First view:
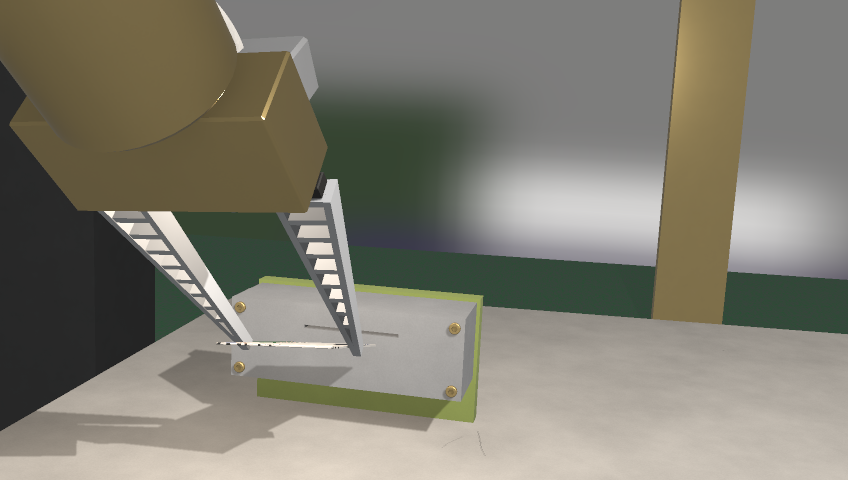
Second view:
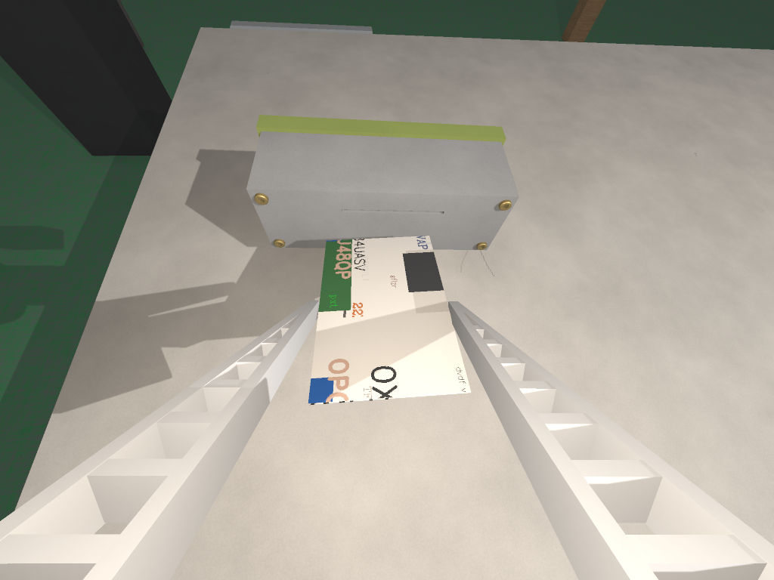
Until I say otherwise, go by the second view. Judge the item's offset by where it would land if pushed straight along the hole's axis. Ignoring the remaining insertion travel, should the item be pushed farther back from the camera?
No.
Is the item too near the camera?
No
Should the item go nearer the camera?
Yes
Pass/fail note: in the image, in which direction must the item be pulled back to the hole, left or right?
Right
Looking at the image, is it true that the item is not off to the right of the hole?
Yes
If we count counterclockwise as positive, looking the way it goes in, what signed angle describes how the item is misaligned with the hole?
4°
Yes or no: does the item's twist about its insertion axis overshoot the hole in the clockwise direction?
No
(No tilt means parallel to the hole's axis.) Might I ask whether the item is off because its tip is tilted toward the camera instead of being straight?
No
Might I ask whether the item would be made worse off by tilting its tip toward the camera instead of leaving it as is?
No
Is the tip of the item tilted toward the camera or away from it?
away
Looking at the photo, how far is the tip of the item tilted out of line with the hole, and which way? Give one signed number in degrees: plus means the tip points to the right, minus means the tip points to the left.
-2°
